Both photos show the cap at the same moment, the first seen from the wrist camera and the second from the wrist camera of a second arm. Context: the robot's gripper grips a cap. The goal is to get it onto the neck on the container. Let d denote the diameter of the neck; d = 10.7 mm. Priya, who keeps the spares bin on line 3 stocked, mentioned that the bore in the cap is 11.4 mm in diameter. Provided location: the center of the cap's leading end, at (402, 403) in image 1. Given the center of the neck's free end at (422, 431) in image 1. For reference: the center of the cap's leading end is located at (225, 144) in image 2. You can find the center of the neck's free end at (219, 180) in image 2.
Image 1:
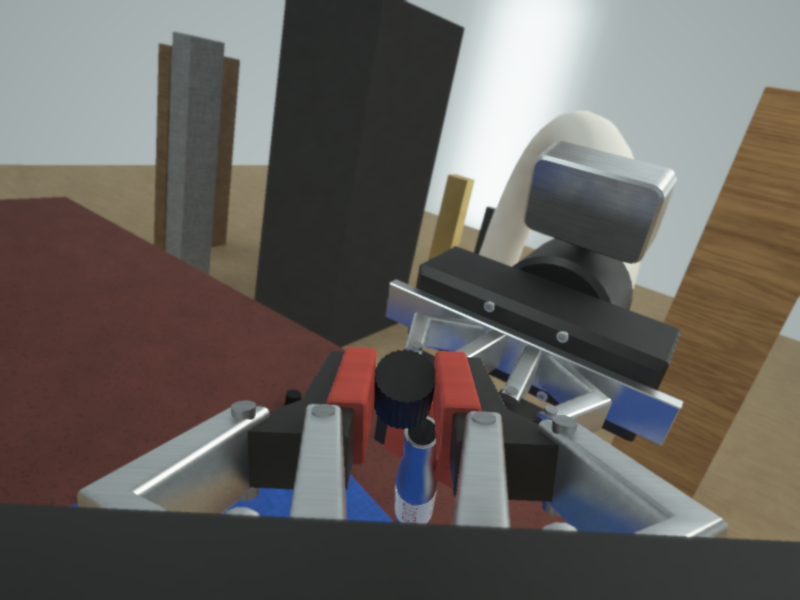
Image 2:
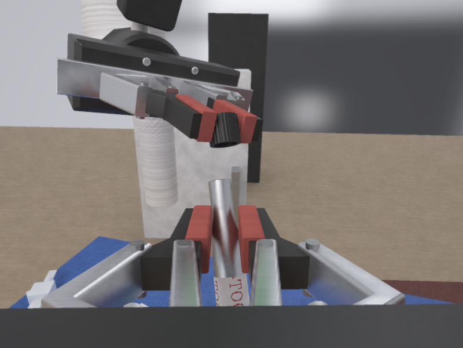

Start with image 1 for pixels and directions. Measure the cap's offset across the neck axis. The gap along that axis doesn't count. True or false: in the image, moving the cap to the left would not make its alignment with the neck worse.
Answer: False

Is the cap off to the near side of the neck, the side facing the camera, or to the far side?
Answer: near

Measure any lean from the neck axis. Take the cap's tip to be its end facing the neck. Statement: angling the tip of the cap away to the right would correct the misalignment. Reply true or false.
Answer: true
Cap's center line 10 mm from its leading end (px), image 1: (404, 383)
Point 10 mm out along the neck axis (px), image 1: (424, 415)
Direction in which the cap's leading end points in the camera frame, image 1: [-0.06, 0.65, 0.75]
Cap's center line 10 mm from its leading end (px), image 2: (222, 124)
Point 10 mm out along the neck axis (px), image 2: (217, 159)
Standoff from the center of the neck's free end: 17.8 mm
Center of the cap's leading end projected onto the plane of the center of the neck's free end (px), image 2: (229, 180)
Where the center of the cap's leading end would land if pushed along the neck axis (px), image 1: (401, 432)

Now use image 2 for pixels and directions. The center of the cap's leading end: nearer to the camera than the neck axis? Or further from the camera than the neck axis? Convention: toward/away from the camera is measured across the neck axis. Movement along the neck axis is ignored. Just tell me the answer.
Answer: Further

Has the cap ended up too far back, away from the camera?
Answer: Yes
